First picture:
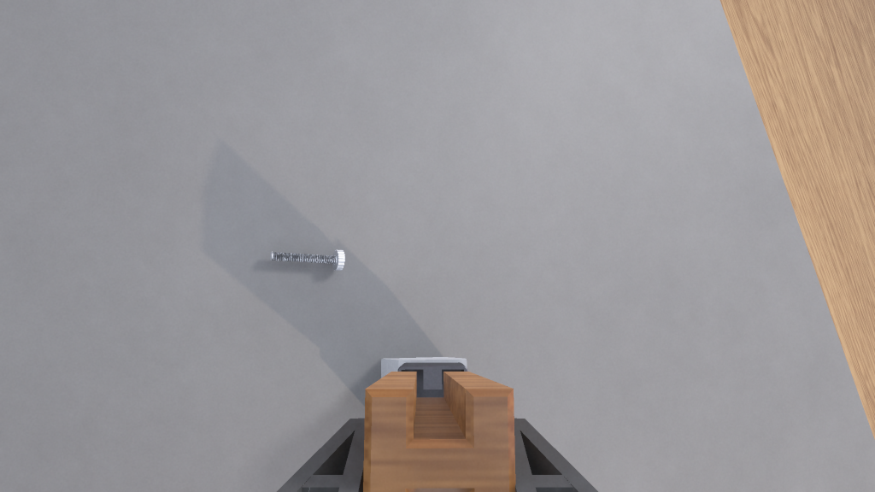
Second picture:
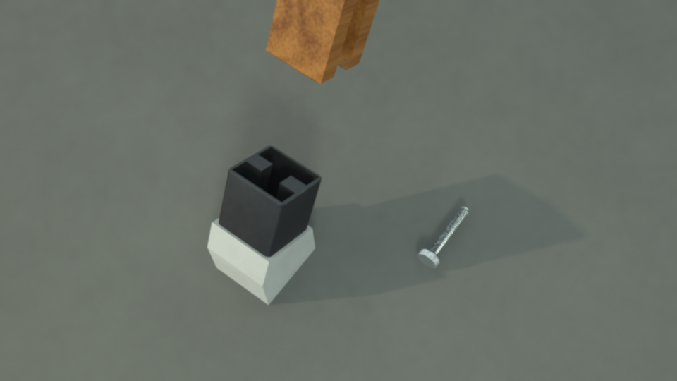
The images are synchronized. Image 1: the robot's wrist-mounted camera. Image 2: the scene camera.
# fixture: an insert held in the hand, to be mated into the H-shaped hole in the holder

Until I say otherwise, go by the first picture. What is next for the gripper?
Move the insert 0.8 mm right and 2.8 mm down in the image. Then push it straight in.
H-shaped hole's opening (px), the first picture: (432, 401)
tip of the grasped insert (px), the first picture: (430, 411)
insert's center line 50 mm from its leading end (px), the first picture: (433, 432)
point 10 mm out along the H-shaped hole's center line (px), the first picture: (432, 404)
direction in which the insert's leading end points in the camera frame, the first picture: [-0.03, 0.18, 0.98]
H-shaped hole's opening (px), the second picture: (276, 173)
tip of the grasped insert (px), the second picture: (312, 59)
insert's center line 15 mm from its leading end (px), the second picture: (323, 21)
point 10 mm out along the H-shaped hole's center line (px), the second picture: (281, 153)
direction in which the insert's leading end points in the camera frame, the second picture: [-0.26, 0.74, 0.62]
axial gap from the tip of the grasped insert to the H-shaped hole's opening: 52.4 mm
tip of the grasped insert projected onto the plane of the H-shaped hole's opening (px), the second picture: (282, 176)
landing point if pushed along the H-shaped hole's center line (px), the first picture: (430, 394)

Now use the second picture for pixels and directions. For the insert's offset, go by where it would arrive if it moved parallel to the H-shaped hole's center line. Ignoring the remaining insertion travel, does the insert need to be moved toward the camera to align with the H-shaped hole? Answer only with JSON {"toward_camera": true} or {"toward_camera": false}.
{"toward_camera": false}

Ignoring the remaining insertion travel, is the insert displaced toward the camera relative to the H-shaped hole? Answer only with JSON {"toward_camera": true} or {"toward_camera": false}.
{"toward_camera": true}
